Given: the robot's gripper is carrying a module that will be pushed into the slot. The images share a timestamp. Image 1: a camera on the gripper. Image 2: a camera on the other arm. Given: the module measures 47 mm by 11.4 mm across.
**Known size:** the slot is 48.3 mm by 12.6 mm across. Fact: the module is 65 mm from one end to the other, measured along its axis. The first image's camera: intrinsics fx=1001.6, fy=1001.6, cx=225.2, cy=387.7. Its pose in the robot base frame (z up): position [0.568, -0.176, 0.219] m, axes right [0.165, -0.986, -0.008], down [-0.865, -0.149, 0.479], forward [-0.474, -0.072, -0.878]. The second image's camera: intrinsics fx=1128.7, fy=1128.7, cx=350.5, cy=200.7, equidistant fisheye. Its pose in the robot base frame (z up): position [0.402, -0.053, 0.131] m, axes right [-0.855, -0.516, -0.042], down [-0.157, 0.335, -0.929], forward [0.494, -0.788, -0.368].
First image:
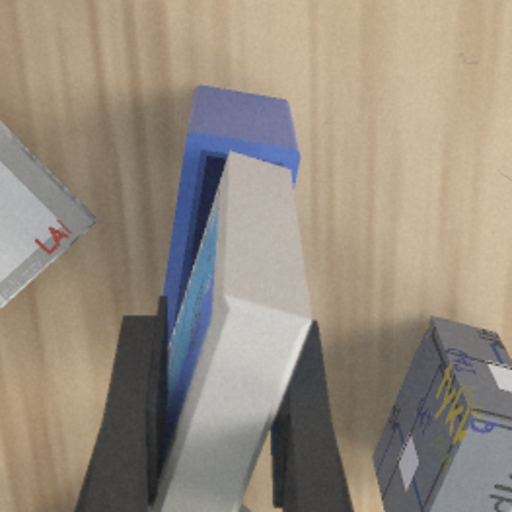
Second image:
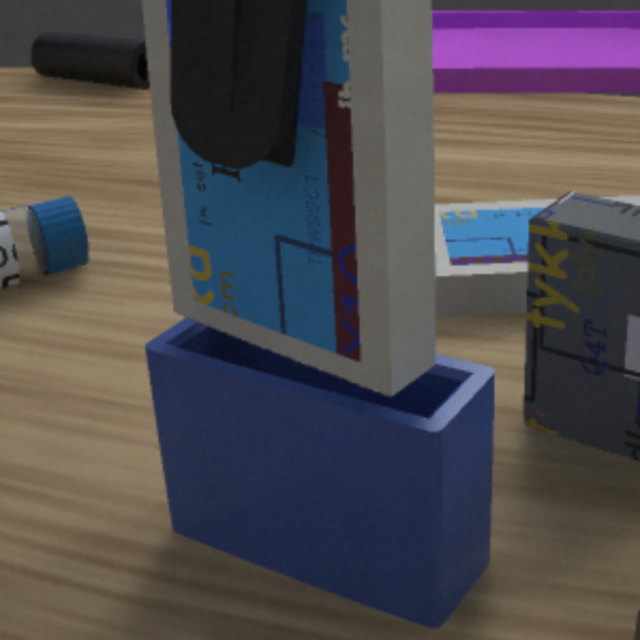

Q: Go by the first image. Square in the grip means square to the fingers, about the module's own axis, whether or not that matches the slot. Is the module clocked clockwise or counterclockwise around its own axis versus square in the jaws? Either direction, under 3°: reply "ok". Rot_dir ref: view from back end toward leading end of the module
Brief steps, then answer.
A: Across its leading end, its midline runs from (198, 268) to (244, 281)
Square in the fingers, that would run from (197, 274) to (245, 275)
So it's rolled about 15° clockwise
=> Clockwise
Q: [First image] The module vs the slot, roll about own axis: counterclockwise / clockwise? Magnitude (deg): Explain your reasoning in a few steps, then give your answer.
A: Across its leading end, its midline runs from (198, 268) to (244, 281)
Matched to the slot, that would run from (198, 271) to (245, 279)
So it's rolled about 8° clockwise
=> 8° clockwise
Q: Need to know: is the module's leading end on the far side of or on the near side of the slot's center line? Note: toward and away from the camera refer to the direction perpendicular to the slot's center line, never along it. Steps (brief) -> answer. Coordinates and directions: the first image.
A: The first image: leading end at (221, 275), slot at (219, 284)
The second image: leading end at (297, 343), slot at (313, 358)
Let g be the gap along the axis, d the offset away from the first image's camera, and s the offset to the right in the first image
s ≈ 0.4 mm
In the first image it looks -1.8 mm out along the axis: 0.39 g + 0.92 d = -1.8
In the second image it looks 2.7 mm out along the axis: 0.87 g - 0.22 d + 0.44 s = 2.7
Solving: g = 2.2 mm, d = -2.9 mm
=> Near side
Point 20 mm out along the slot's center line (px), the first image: (217, 329)
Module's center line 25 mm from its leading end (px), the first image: (219, 333)
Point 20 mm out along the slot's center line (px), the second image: (306, 247)
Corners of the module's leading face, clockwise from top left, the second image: (183, 316), (220, 297), (425, 371), (390, 397)
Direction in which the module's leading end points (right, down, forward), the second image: [0.04, 0.93, 0.38]
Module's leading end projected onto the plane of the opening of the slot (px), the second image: (298, 354)
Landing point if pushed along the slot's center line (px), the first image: (221, 270)
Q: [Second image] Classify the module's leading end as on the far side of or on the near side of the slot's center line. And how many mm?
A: 1.7 mm to the far side
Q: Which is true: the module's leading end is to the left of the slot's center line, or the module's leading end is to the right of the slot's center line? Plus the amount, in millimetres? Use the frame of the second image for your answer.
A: 2.4 mm left
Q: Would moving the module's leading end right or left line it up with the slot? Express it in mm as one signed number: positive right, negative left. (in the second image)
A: +2.4
